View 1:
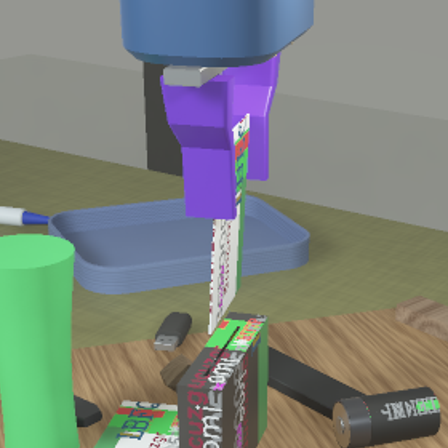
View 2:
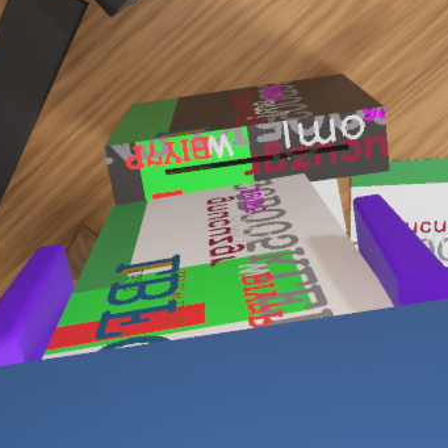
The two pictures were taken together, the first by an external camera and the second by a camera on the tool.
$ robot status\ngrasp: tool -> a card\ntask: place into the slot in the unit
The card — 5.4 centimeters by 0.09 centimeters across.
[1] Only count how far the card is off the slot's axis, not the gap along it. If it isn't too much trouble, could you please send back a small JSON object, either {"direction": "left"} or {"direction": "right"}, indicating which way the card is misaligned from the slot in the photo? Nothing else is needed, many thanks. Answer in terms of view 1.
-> {"direction": "right"}

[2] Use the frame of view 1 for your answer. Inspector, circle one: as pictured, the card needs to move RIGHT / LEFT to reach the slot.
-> Left

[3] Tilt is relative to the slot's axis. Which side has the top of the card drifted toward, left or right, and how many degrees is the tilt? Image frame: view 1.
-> Right, 3°

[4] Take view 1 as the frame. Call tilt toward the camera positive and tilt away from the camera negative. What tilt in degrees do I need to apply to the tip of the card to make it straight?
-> +3°

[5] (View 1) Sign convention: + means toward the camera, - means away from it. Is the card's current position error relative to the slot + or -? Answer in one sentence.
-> The error is -.

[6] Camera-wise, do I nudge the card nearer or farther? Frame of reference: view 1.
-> nearer

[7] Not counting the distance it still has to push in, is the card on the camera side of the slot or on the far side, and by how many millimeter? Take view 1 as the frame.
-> On the far side, 15.0 mm.
